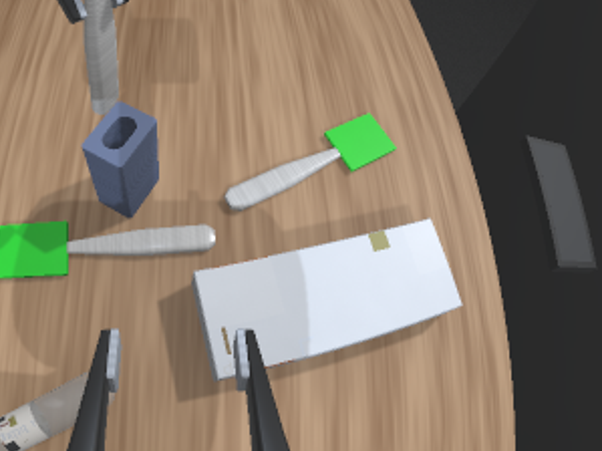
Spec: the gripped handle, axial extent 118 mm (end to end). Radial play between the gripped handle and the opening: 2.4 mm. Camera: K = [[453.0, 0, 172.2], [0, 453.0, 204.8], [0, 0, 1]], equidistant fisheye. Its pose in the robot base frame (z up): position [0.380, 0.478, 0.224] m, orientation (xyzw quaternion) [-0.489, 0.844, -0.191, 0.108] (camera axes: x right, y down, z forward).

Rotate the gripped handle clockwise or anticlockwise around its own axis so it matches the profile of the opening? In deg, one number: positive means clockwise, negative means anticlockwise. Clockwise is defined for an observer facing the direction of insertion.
0

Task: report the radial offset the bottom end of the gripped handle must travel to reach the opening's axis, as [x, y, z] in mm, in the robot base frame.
[-1.4, -3.5, 0.0]

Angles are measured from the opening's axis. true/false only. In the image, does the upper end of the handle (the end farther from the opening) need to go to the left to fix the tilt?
true

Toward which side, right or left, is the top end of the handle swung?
right

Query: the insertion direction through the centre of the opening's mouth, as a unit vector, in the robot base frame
[0.00, 0.00, -1.00]

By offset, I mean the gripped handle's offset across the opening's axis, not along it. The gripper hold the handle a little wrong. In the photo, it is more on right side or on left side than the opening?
Left side

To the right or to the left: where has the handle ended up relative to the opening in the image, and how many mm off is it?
To the left, 3.7 mm

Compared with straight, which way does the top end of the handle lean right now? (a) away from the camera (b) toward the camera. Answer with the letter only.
a

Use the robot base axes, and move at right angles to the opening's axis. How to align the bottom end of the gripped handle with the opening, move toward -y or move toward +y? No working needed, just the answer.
-y
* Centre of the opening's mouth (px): (119, 132)
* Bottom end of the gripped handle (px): (106, 108)
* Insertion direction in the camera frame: [0.00, 0.43, 0.90]
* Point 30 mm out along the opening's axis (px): (112, 90)
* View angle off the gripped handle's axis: 41°
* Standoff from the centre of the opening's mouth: 19.1 mm
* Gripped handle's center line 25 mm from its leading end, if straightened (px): (98, 67)
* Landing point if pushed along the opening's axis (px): (111, 133)
